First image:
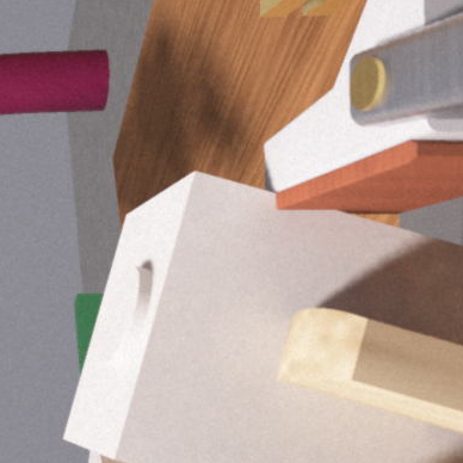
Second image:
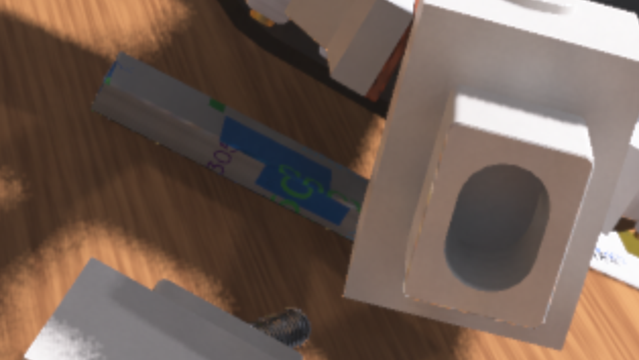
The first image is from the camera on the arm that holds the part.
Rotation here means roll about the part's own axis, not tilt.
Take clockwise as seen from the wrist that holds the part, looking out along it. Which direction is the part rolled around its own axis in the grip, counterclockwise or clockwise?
clockwise
